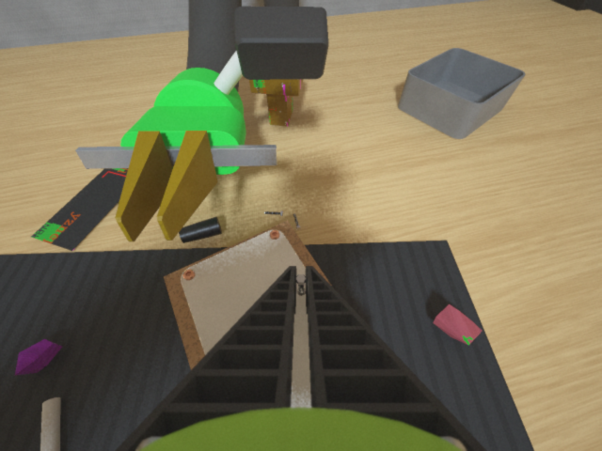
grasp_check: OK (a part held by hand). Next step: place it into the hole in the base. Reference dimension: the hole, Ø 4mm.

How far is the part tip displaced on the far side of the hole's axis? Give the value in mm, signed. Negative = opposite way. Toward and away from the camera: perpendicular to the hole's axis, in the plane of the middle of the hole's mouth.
0
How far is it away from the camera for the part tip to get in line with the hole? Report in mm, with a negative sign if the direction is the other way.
0
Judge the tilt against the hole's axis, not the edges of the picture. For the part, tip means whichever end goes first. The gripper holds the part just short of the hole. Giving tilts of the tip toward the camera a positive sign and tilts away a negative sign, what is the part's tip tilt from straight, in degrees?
-3°
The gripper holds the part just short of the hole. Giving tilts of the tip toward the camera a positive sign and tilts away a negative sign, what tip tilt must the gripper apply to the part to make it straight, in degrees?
+3°
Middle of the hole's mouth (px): [301, 291]
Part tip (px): [301, 290]
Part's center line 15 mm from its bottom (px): [301, 280]
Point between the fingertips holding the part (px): [300, 278]
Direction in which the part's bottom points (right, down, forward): [0.02, 0.53, 0.85]
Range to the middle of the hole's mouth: 14.9 cm
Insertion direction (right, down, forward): [0.00, 0.58, 0.82]
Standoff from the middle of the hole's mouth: 1 mm
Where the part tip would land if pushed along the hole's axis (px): [301, 291]
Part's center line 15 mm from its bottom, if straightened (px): [301, 279]
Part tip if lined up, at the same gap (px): [301, 290]
